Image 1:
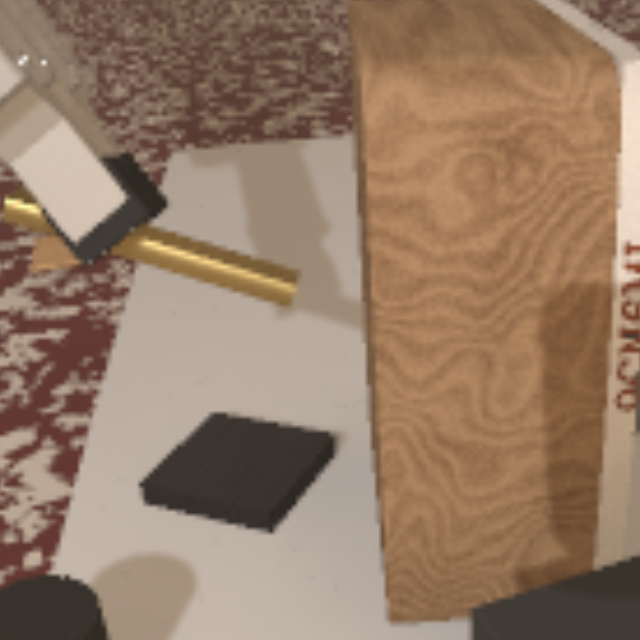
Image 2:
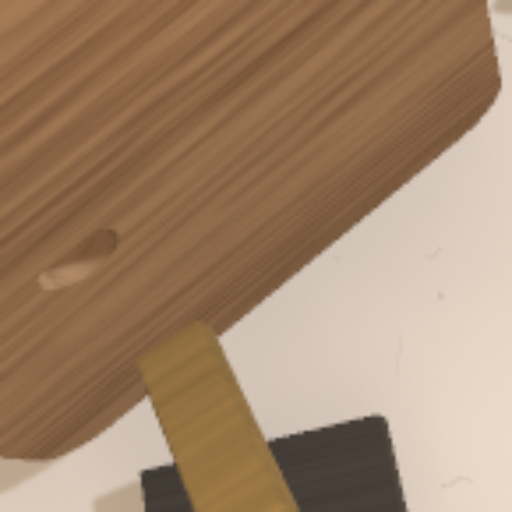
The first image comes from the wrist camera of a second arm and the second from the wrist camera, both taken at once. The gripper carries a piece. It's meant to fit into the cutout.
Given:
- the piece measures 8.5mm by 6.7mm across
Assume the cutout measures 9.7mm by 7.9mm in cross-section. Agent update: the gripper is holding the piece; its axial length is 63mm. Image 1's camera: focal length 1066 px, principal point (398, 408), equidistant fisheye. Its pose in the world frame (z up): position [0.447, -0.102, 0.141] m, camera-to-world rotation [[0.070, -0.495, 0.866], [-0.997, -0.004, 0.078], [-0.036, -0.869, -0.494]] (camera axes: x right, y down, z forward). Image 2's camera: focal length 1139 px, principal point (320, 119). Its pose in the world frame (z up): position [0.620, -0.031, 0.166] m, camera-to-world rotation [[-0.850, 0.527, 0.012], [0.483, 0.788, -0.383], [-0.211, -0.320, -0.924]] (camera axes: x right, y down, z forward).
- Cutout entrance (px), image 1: (363, 274)
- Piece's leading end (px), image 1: (295, 288)
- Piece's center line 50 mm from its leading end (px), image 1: (67, 219)
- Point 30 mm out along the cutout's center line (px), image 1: (220, 284)
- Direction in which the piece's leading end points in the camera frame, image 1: [0.95, 0.29, 0.13]
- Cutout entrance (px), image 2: (79, 259)
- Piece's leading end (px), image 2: (176, 351)
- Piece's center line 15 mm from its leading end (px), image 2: (229, 471)
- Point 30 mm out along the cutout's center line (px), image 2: (241, 497)
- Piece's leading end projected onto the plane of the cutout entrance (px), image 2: (102, 245)
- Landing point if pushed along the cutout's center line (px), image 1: (364, 284)

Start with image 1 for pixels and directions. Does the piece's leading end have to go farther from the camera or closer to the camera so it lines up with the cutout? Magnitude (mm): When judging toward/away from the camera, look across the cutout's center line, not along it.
Farther, 2.1 mm

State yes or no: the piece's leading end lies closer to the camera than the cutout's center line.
Yes

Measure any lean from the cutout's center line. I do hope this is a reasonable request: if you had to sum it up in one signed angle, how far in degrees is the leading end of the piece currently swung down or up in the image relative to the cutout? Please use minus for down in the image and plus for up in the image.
-21°

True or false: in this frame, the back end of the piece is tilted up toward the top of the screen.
True

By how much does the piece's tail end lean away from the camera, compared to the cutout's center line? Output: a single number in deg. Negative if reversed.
-3

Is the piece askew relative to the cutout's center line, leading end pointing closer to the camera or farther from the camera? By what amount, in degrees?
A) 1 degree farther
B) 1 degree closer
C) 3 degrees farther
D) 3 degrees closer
C

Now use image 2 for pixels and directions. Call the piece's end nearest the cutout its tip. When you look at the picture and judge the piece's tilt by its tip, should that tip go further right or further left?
The tip should go further left.

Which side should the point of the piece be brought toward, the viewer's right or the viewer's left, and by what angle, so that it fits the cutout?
The viewer's left, 9°

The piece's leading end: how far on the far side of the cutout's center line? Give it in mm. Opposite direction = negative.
0.5

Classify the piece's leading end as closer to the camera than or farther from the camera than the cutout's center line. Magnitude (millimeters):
Farther, 0.5 mm
